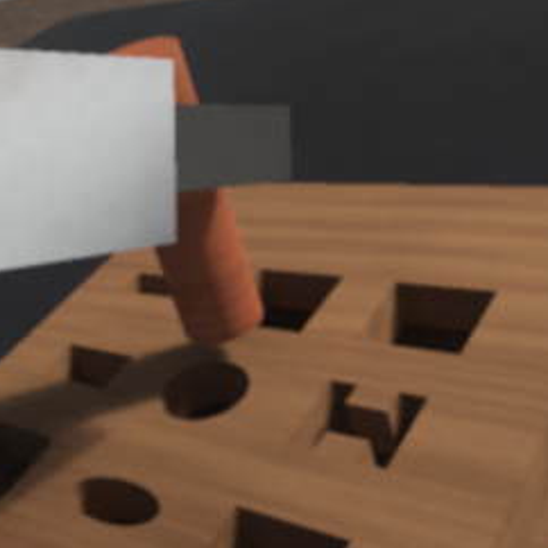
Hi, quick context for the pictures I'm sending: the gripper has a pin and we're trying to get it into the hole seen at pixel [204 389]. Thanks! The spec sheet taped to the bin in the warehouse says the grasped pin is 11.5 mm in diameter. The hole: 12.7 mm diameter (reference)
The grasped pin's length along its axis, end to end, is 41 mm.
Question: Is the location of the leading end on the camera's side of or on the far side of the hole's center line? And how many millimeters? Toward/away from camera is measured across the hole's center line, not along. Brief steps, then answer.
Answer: Leading end at (222, 319), hole at (204, 389)
Gap along the axis ≈ 5.7 mm
Pushed straight in, it lands at (233, 351)
Its miss has a component of 27.6 px away from the camera
Scale that way ≈ 4.19 px/mm
Offset = 27.6 / 4.19 = 6.6 mm
So: 6.6 mm to the far side

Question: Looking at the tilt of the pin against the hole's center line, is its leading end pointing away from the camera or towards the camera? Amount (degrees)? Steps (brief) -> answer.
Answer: Leading end at (222, 319)
30 mm back along its center line: (159, 132)
If it were straight, that would be at (159, 132)
The difference has a component of 0.0 px away from the camera
At about 2.71 px/mm, that's 0.0 / 2.71 = 0.0 mm
Its rear end leans asin(0.0 / 30) = 0° that way
So: 0 deg

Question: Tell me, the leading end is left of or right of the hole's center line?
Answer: right
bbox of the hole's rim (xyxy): [160, 361, 249, 420]
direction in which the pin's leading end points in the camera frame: [0.35, 0.86, 0.38]
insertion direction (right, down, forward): [0.35, 0.86, 0.38]
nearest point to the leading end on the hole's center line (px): (192, 357)
